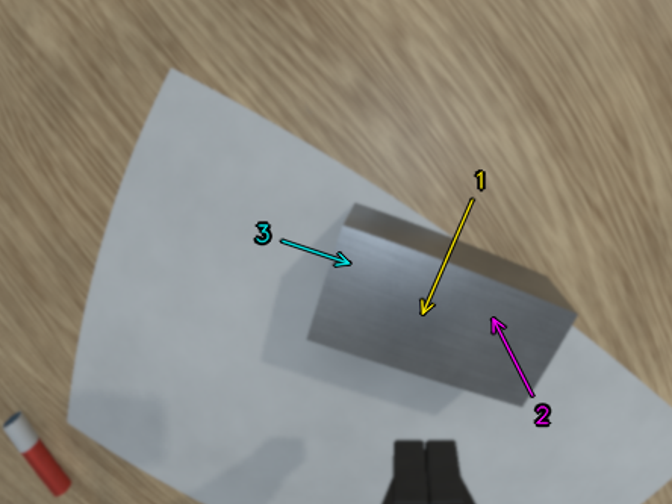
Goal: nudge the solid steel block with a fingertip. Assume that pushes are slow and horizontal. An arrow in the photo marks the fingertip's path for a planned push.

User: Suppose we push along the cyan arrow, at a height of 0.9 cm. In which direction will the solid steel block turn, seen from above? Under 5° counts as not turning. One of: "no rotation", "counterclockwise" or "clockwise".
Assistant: no rotation
